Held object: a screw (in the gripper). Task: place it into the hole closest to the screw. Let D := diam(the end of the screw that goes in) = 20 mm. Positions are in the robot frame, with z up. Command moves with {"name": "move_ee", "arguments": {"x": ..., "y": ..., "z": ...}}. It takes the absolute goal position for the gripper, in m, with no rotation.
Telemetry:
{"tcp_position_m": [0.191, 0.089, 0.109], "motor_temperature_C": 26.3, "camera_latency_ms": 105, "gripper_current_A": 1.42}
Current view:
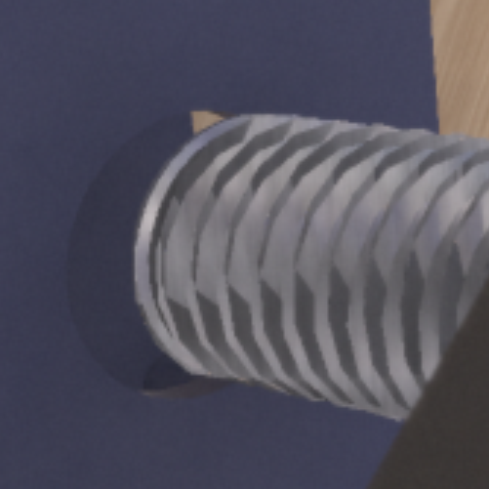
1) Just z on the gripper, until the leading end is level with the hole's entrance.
{"name": "move_ee", "arguments": {"x": 0.191, "y": 0.089, "z": 0.107}}
